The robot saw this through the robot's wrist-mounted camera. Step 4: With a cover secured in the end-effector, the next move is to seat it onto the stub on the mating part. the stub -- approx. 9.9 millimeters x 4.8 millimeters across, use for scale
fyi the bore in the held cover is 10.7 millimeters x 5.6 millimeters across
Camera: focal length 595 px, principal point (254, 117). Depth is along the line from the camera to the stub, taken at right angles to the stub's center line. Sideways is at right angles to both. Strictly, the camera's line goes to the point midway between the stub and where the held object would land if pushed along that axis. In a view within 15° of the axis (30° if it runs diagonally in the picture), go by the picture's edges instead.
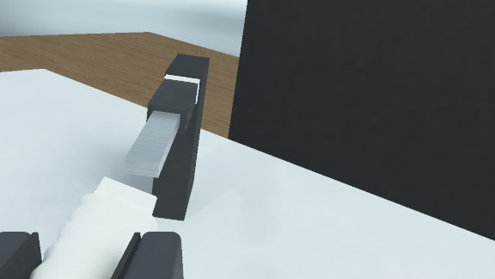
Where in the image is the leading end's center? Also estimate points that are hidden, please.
(124, 202)

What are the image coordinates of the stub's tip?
(141, 167)

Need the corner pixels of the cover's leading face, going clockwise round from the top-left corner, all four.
(103, 175), (157, 196), (144, 227), (91, 207)

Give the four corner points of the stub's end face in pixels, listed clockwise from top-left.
(124, 157), (159, 162), (158, 177), (123, 173)

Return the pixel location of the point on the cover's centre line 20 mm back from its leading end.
(109, 236)

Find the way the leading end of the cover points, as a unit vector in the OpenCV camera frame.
[-0.05, -0.23, 0.97]

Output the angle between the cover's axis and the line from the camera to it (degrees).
23

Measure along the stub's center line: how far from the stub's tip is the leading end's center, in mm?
23.7 mm

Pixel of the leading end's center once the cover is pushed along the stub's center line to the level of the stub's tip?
(141, 167)

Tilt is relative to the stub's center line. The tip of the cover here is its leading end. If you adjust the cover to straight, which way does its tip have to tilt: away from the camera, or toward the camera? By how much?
Toward the camera, 3 degrees

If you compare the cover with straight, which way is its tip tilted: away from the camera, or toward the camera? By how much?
Away from the camera, 3 degrees

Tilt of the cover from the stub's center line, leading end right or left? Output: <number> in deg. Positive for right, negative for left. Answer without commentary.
-1

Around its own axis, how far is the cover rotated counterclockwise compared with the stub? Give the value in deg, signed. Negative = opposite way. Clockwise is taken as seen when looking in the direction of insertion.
-15

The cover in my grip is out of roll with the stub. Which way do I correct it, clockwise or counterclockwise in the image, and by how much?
Counterclockwise, by 15°.
